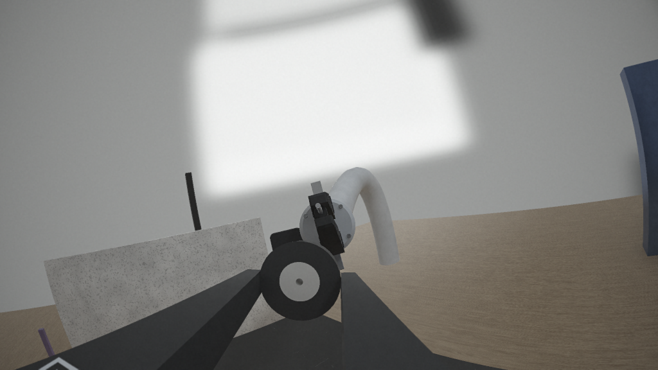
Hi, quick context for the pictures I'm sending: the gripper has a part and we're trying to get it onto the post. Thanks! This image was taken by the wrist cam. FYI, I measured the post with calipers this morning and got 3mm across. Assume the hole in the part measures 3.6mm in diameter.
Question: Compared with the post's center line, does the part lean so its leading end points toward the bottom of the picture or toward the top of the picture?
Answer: up
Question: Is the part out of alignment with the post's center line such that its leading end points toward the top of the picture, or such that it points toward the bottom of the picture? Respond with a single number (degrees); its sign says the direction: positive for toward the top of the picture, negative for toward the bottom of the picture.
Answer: +3
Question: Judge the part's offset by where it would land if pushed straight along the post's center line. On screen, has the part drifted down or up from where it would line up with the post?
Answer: Down
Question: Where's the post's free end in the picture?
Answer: (317, 205)
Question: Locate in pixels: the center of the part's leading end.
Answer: (303, 276)
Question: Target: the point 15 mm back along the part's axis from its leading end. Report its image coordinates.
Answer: (300, 281)
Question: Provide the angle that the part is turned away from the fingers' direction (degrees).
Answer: 10 degrees
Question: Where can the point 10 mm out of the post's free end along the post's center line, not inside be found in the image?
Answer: (316, 202)
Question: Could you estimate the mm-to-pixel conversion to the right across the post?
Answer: 1.7
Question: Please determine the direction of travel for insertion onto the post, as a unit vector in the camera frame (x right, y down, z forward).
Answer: [0.03, 0.23, 0.97]
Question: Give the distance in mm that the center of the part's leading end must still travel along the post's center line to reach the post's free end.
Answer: Can't tell exactly from nearly end-on: roughly 0 to 14 mm. A look from the side would help.
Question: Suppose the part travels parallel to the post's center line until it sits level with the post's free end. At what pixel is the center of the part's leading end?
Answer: (304, 275)
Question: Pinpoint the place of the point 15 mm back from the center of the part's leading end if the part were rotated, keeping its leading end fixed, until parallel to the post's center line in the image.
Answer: (300, 279)
